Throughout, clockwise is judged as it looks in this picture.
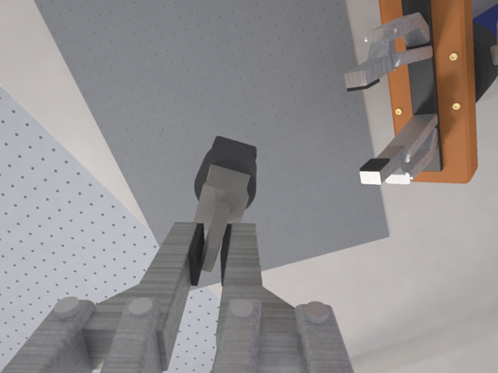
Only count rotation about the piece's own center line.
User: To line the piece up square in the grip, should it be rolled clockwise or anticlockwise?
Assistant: anticlockwise
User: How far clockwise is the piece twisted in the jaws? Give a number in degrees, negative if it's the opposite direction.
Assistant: 16
